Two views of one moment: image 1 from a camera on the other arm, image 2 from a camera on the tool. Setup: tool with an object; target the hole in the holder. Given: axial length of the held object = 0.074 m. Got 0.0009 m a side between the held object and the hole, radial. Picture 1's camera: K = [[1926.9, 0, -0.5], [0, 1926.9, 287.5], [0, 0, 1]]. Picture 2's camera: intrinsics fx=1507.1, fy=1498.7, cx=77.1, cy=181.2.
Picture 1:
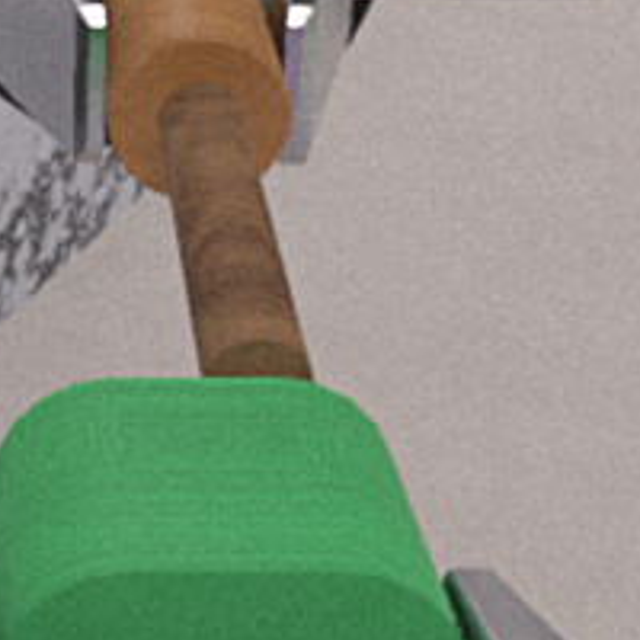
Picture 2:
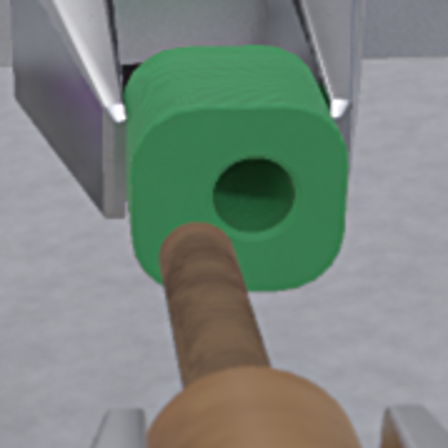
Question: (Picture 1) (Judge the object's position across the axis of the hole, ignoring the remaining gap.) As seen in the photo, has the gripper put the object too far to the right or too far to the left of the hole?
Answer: It has put it too far to the right.

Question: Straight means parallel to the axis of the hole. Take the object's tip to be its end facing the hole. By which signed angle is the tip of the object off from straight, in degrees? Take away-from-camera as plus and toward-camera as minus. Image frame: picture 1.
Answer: +6°
